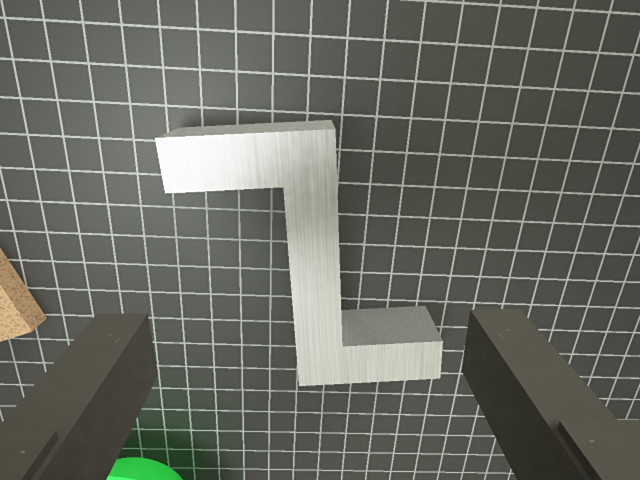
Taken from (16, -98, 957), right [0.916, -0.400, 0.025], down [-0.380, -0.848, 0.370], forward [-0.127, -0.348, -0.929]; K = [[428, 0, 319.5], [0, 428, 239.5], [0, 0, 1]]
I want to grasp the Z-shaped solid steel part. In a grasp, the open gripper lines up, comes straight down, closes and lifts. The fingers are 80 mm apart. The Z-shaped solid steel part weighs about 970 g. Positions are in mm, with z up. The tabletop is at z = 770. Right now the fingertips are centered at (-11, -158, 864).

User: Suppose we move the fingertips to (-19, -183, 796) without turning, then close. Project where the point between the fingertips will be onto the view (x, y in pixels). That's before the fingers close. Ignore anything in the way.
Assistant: (316, 298)

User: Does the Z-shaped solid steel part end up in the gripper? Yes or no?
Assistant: Yes

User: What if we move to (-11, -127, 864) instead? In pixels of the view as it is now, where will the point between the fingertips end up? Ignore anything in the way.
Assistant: (256, 239)

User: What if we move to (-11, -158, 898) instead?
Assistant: (312, 450)
